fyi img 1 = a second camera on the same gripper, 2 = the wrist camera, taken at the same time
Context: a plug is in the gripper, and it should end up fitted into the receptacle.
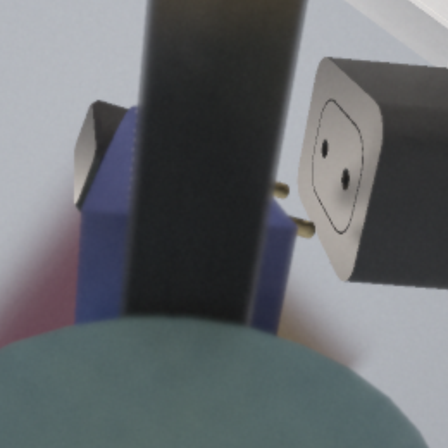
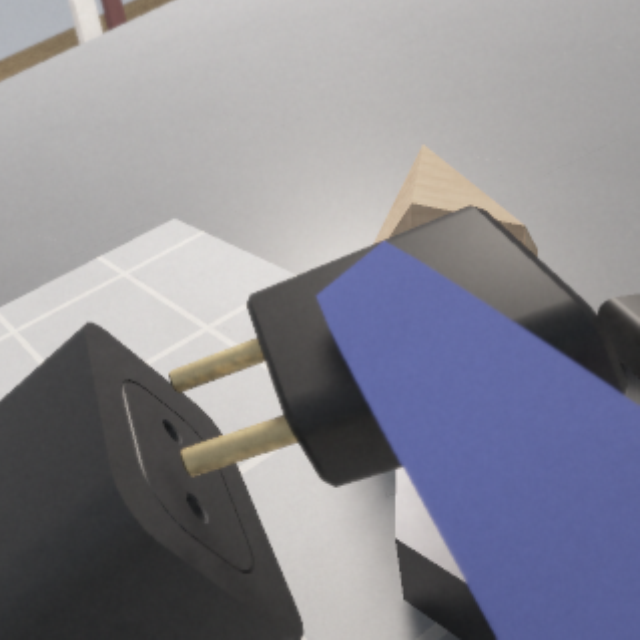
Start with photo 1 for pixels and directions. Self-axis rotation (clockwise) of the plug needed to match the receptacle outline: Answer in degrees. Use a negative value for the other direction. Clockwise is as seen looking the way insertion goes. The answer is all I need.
-0.9
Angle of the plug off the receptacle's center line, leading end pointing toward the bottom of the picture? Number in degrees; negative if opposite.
10.3
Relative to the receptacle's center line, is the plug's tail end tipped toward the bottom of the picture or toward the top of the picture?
Up
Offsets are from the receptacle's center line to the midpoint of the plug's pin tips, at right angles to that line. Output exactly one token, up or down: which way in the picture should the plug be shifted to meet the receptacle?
up
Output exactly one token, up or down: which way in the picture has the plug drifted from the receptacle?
down
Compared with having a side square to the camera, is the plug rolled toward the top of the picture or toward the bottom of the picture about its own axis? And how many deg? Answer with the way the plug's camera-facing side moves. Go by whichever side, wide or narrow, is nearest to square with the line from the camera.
Down, 24.9°
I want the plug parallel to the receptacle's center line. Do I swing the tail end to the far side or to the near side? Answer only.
Far side
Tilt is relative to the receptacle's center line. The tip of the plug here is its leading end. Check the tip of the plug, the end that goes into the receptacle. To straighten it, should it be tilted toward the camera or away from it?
Toward the camera
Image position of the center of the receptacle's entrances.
(334, 163)
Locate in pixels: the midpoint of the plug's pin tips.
(298, 210)
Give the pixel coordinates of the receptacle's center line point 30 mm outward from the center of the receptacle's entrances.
(223, 153)
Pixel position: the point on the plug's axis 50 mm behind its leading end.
(123, 161)
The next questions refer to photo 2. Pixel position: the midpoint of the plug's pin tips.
(178, 420)
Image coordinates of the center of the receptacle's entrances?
(184, 467)
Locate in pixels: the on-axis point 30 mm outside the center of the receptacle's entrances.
(307, 371)
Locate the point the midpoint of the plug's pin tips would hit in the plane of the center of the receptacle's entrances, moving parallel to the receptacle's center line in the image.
(142, 449)
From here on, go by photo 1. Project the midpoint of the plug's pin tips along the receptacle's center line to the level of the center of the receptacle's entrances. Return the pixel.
(330, 213)
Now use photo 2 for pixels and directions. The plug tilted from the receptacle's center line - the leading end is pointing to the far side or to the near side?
Near side
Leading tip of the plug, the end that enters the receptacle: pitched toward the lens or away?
Toward the lens
